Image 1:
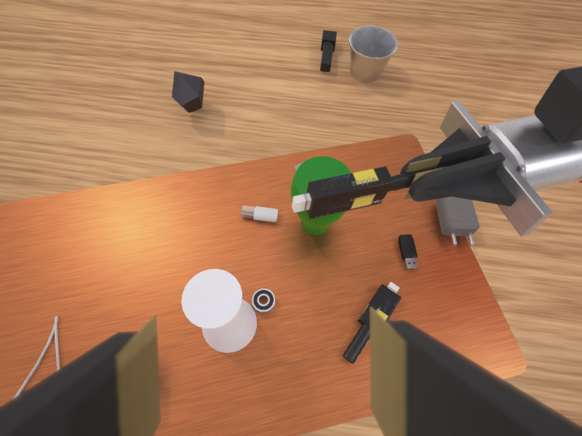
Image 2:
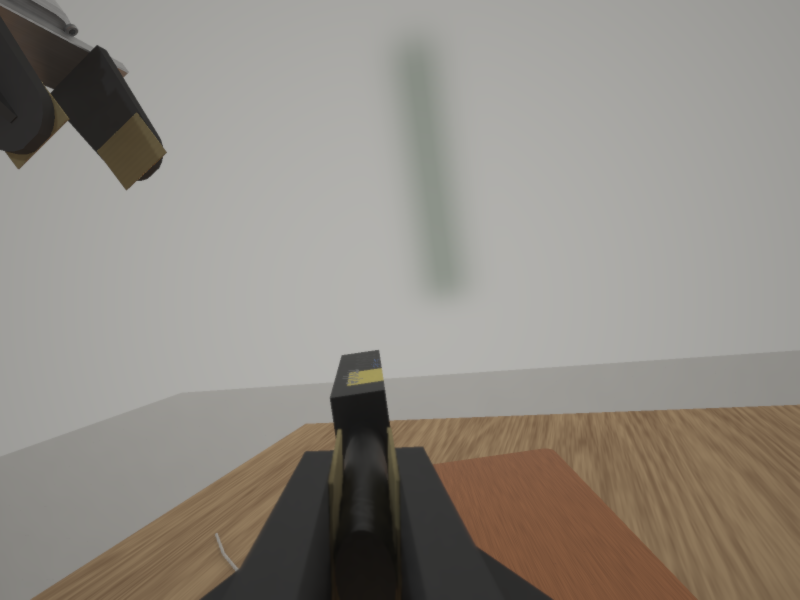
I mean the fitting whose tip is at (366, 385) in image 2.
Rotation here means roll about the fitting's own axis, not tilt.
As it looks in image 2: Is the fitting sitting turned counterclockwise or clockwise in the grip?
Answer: counterclockwise
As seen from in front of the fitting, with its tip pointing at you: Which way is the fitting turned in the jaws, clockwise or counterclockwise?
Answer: clockwise
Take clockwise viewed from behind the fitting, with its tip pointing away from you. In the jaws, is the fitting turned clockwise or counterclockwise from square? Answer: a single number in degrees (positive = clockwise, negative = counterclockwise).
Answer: -7
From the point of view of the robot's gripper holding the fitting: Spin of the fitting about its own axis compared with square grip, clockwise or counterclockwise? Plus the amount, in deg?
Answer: counterclockwise, 7 degrees
